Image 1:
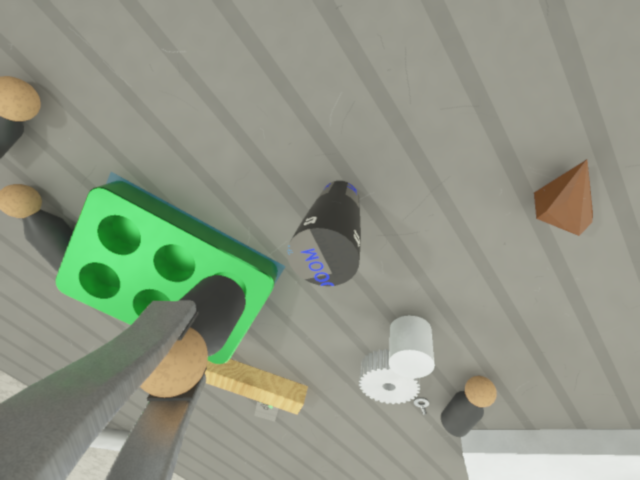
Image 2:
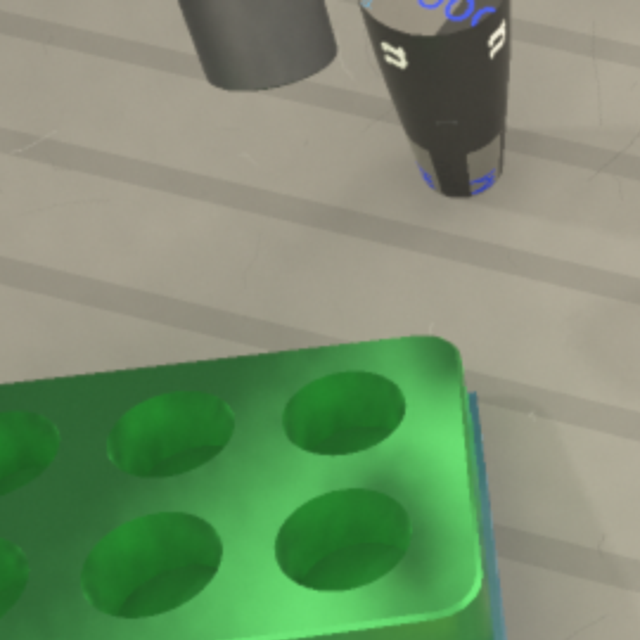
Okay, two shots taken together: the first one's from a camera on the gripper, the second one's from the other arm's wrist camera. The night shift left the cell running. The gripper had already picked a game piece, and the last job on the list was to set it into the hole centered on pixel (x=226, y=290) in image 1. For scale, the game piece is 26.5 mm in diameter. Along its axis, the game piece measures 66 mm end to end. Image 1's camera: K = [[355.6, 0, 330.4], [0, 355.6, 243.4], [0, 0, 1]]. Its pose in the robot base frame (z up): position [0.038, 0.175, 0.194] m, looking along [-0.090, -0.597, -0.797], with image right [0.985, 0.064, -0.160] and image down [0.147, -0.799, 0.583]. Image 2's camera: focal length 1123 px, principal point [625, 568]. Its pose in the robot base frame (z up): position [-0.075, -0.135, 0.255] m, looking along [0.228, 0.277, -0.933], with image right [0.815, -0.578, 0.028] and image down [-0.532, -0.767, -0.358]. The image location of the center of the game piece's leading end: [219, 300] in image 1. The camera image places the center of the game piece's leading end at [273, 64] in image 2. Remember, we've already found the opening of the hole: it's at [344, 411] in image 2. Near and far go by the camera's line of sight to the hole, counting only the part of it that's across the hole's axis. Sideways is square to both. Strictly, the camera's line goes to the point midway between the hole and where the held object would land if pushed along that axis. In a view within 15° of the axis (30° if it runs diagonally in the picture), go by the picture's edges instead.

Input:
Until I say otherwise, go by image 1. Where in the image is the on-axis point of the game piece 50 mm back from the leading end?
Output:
[176, 353]
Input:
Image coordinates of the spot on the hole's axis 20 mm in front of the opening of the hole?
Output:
[217, 304]
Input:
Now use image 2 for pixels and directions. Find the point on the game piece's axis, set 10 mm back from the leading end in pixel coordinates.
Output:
[255, 11]
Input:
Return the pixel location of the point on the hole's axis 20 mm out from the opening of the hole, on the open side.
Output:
[323, 341]
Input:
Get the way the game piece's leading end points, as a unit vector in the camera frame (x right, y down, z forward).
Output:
[0.11, 0.70, 0.71]
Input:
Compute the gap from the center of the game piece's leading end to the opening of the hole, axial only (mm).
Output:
63.9 mm
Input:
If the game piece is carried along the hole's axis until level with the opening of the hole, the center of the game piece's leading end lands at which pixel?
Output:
[342, 322]
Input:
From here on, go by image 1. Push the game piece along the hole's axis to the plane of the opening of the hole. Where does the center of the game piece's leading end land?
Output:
[247, 252]
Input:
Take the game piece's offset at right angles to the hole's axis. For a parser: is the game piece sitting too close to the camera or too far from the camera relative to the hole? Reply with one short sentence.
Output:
It is too close to the camera.
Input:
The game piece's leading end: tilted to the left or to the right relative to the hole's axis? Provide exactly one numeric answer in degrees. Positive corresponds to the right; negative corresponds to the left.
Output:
4
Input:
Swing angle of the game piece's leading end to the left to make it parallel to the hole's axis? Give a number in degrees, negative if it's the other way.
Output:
4
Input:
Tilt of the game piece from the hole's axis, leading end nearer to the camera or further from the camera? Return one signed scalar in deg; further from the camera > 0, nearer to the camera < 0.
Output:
6
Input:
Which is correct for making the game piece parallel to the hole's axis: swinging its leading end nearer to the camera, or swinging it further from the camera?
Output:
nearer
